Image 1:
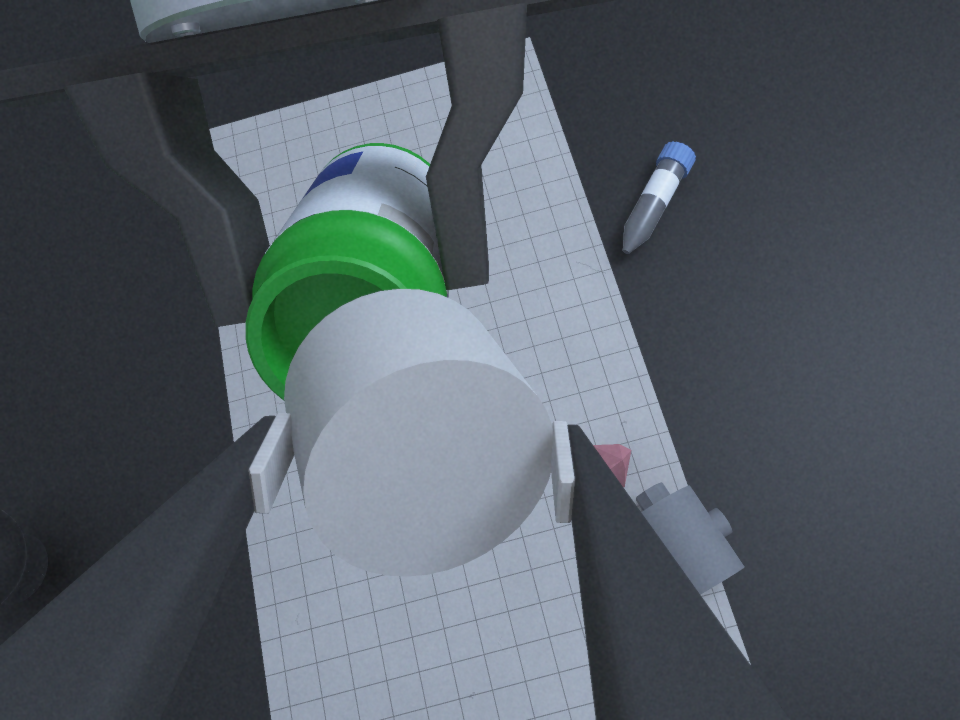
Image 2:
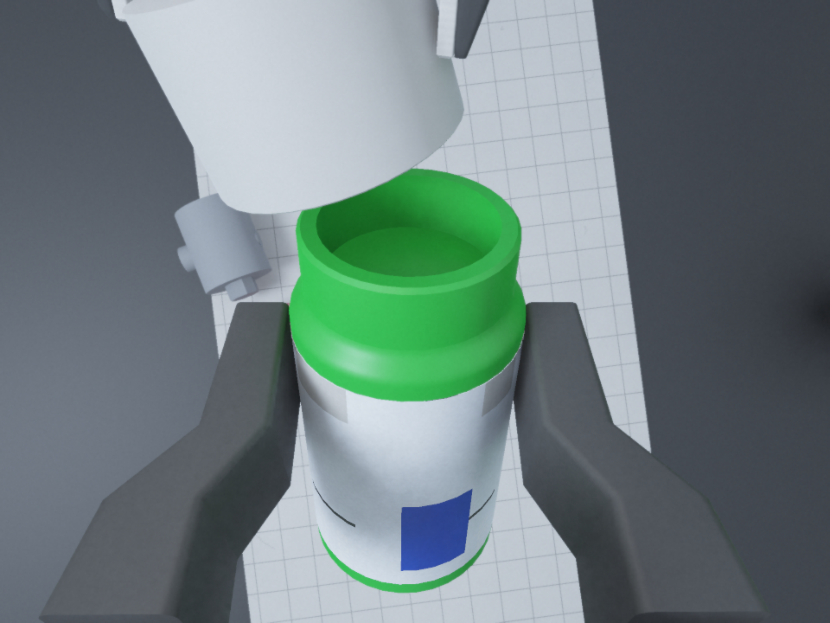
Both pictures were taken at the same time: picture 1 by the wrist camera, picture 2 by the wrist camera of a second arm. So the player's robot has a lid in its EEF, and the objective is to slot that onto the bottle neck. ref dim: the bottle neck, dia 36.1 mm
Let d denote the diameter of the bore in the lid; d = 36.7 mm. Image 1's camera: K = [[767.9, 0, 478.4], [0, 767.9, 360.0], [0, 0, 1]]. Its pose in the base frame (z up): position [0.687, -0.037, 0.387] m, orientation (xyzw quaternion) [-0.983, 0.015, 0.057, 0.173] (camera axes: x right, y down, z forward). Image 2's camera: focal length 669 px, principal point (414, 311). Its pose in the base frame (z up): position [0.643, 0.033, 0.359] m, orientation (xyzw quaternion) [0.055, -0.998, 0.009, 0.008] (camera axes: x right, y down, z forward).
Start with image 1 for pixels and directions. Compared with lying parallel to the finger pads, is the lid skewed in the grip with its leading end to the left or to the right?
Left

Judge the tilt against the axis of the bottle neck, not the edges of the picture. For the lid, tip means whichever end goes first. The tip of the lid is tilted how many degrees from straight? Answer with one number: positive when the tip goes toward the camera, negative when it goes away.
-5°

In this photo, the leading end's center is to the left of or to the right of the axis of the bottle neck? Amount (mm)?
Right, 12.5 mm

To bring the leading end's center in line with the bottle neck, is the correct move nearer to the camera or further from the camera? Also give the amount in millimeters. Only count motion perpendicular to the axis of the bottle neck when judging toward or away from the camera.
Nearer, 0.7 mm

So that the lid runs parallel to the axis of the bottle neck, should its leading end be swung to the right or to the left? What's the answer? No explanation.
Right

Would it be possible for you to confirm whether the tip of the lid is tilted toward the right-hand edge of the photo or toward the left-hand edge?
It is tilted toward the left-hand edge.
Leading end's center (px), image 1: (395, 389)
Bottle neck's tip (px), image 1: (337, 344)
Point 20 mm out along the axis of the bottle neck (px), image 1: (319, 397)
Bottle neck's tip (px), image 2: (409, 220)
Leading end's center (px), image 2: (339, 144)
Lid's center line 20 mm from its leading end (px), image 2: (288, 13)
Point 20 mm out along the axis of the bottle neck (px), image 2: (411, 99)
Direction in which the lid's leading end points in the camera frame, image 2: [0.29, 0.76, 0.58]
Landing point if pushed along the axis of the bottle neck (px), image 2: (343, 199)
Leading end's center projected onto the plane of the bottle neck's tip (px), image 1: (399, 363)

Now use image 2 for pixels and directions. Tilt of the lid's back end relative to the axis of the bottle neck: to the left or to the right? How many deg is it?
Left, 18 degrees

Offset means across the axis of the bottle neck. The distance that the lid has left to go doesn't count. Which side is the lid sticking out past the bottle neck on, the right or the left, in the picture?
left
